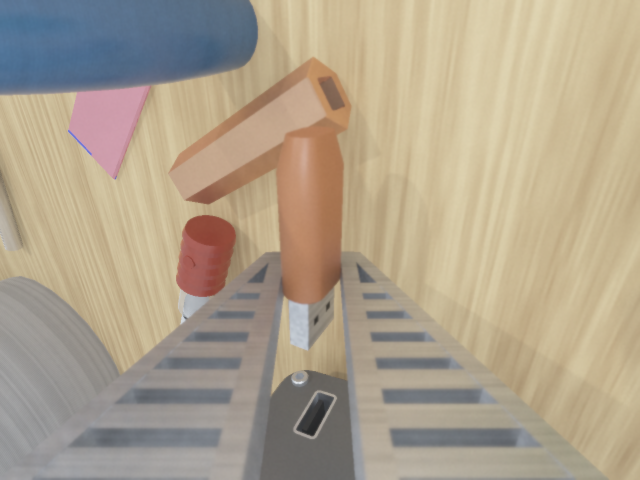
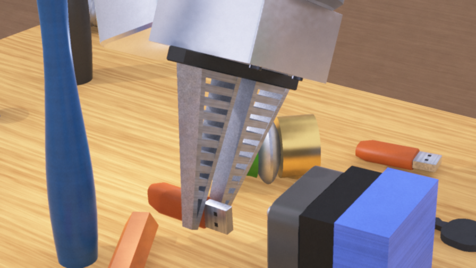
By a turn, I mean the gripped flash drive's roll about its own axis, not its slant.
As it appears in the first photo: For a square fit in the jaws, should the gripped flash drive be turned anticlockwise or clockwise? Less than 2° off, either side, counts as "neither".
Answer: Anticlockwise
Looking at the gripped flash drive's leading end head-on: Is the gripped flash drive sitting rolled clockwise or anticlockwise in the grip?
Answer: Anticlockwise
